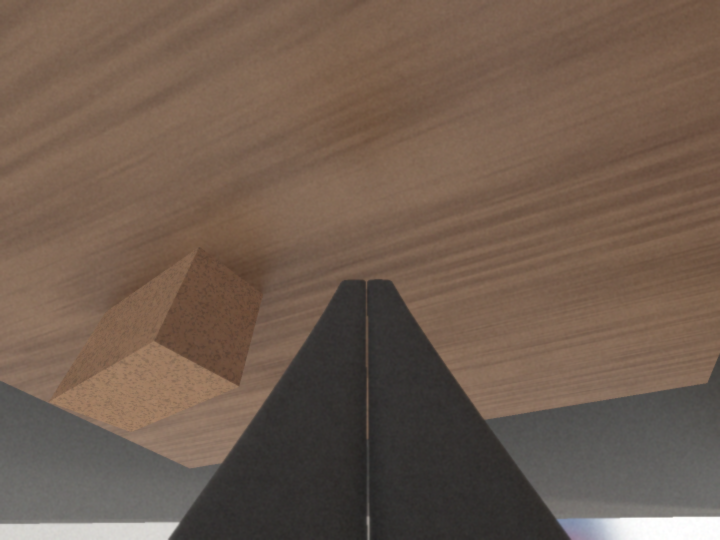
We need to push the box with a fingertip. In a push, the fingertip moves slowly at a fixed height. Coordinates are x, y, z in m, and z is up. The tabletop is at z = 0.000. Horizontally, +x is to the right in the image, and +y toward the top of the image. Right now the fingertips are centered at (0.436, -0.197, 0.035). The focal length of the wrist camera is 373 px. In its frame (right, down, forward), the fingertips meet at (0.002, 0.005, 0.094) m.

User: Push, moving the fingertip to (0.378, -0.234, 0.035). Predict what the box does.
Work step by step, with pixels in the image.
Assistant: The push goes from (366, 288) to (185, 365).
In the image, it goes mostly left.
The center of mass is at (163, 344). Projected to the push's height, it's at (146, 381).
The push's line passes through the center of mass.
Pushing left, through the center of mass, slides it with almost no turn.
Answer: It slides along with almost no turn.

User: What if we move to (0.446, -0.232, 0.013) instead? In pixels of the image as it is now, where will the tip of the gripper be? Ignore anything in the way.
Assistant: (393, 309)

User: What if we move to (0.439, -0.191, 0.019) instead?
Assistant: (377, 227)

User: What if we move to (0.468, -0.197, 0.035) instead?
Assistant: (492, 288)

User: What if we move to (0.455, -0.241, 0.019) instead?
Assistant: (417, 336)

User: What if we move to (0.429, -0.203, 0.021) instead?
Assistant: (340, 264)

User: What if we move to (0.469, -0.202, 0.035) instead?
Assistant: (491, 300)
